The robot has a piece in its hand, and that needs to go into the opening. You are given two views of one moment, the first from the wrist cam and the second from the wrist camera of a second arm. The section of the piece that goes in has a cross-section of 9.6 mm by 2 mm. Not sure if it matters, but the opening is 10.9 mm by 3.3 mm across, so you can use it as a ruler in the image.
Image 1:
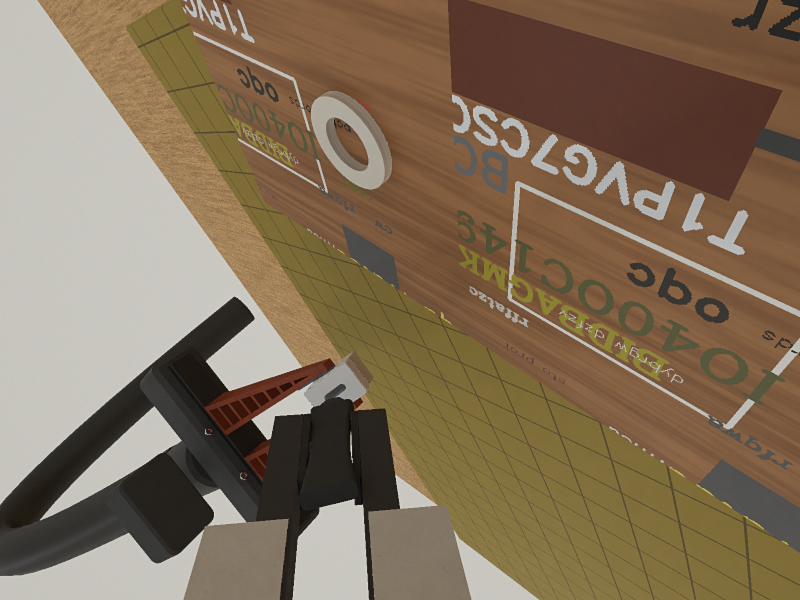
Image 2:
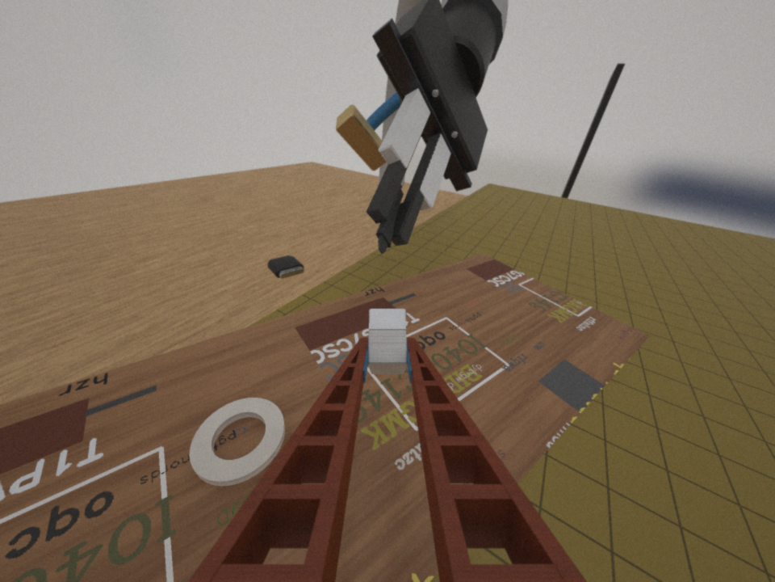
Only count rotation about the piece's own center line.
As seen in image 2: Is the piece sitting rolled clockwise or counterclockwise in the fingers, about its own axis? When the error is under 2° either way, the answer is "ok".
Clockwise
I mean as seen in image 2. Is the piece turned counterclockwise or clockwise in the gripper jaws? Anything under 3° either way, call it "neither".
Clockwise
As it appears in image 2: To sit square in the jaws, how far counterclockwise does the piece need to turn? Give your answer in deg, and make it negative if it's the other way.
+10
